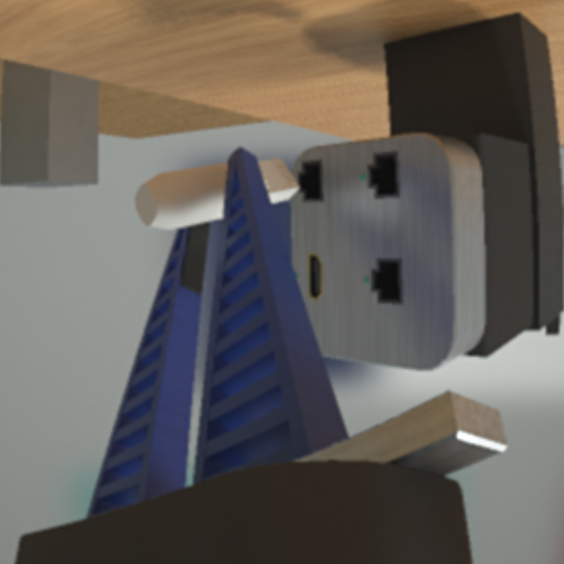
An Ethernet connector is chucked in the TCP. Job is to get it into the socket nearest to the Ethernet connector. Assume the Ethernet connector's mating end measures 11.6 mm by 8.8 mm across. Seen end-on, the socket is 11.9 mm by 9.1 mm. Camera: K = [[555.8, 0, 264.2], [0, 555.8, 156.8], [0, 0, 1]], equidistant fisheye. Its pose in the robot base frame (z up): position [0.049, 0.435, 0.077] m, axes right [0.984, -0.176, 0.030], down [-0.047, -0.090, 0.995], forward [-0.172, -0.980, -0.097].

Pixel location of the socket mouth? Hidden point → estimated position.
(312, 181)
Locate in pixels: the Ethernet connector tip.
(285, 178)
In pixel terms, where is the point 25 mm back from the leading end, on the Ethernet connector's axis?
(224, 190)
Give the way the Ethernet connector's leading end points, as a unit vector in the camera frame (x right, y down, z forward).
[0.72, -0.11, 0.68]
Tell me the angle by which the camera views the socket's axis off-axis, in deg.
39
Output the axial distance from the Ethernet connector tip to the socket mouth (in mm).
13
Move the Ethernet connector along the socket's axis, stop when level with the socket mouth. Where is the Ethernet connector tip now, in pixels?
(311, 179)
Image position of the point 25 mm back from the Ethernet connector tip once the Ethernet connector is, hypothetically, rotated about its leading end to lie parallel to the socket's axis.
(226, 176)
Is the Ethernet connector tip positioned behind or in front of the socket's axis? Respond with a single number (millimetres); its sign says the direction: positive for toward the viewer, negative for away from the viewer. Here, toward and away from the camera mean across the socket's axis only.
0
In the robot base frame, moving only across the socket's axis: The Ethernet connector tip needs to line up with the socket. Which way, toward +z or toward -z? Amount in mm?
1 mm +z
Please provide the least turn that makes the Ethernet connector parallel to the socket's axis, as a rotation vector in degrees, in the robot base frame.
[-7, -5, -3]
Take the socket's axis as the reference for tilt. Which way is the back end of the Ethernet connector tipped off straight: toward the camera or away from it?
The back end is tipped away from the camera.
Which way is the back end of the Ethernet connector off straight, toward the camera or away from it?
Away from the camera, by 2°.
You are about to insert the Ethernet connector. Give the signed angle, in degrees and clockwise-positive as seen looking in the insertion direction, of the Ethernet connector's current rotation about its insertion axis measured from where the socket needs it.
-33°
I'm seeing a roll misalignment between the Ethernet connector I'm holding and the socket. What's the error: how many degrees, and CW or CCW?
33° CCW
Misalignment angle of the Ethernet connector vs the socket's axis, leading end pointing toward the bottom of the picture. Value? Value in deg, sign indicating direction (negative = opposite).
-9
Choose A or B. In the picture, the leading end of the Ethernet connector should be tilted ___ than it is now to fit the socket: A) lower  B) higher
A
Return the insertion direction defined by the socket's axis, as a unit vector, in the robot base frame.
[0.56, -0.83, 0.00]
